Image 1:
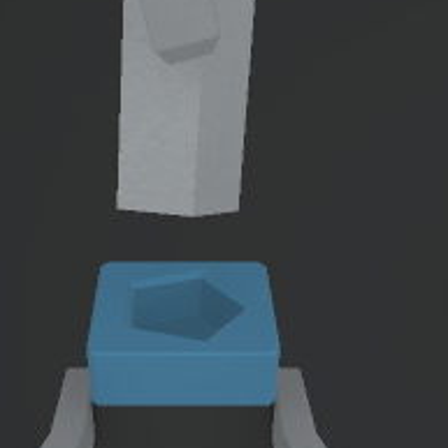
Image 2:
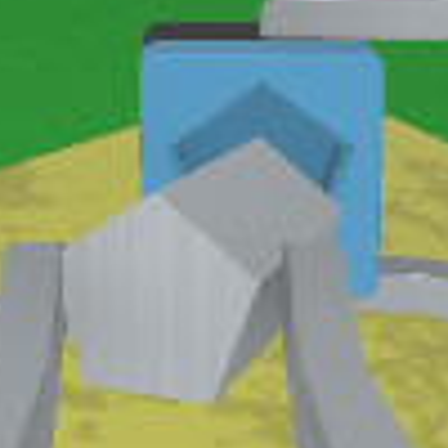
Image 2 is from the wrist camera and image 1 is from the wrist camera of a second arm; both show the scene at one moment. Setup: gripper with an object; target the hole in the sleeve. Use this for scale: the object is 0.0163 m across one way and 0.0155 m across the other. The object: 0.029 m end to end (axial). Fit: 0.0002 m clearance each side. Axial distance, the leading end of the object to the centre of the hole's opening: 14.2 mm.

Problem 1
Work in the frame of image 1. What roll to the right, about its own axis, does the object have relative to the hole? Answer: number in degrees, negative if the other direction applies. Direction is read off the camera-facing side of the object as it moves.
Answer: -2

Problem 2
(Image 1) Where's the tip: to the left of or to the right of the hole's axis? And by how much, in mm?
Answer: 1.3 mm left

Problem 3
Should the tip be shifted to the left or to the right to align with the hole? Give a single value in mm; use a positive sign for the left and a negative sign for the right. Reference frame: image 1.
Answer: -1.3

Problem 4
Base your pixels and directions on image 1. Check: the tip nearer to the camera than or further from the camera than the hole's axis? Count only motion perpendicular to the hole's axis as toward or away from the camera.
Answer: further

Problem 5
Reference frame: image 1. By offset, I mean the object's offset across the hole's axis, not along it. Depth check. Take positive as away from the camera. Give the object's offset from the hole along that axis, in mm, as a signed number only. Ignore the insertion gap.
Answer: +1.4

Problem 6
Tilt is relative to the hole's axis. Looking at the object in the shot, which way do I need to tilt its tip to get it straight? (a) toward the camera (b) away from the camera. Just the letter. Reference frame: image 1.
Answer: b

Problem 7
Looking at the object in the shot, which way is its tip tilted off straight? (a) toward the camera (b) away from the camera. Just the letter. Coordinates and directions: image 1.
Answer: a

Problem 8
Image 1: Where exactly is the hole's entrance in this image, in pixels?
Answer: [183, 303]

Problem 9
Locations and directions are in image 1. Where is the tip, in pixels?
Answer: [173, 207]

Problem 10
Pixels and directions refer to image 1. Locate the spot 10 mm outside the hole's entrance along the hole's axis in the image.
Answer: [183, 240]

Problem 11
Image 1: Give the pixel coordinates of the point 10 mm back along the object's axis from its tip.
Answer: [177, 128]

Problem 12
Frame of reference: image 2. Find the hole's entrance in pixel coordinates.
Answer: [261, 178]

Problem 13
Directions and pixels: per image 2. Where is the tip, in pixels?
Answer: [254, 228]

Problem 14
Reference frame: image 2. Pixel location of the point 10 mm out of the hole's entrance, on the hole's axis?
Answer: [267, 203]

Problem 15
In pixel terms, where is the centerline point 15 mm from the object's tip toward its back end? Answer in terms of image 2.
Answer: [206, 264]

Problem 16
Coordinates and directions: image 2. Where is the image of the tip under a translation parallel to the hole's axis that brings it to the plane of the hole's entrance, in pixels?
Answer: [247, 191]

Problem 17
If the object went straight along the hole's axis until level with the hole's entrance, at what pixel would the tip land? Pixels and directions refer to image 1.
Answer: [174, 297]
